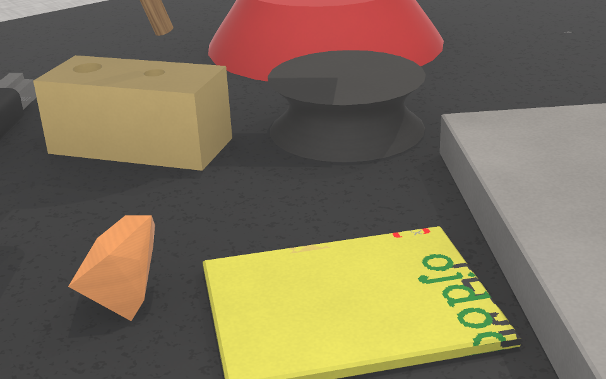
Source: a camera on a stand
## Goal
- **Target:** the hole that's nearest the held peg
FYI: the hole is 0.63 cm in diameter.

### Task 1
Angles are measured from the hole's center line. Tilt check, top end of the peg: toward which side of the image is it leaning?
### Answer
Left

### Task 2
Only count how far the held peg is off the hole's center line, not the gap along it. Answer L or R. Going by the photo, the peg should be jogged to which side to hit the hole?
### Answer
L

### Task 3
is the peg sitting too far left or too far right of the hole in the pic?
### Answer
too far right

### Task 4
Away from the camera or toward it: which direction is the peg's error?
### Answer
Away from the camera.

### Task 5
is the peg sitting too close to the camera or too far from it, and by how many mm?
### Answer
too far from the camera, 5.1 mm

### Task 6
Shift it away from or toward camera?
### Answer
Toward
